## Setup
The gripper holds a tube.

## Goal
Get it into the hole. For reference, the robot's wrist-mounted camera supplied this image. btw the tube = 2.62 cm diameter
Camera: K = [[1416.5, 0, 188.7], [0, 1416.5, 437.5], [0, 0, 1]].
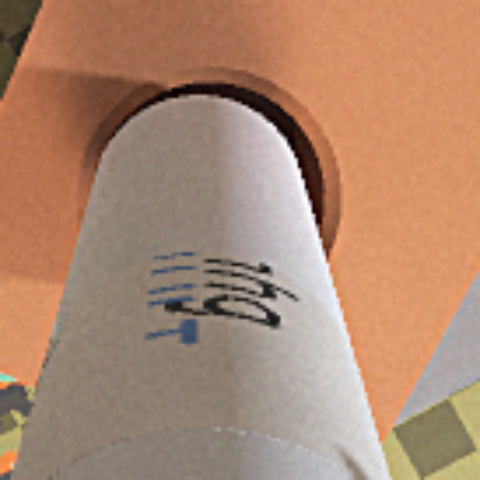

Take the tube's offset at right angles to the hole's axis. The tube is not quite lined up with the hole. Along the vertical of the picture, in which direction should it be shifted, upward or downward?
Downward

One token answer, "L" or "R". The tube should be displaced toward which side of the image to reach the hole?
R

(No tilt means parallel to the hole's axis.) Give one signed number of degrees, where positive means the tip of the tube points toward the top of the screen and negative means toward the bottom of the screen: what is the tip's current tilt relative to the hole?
4.3

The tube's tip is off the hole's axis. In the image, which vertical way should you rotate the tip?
Down

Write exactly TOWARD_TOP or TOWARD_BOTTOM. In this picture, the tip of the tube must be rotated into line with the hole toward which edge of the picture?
TOWARD_BOTTOM
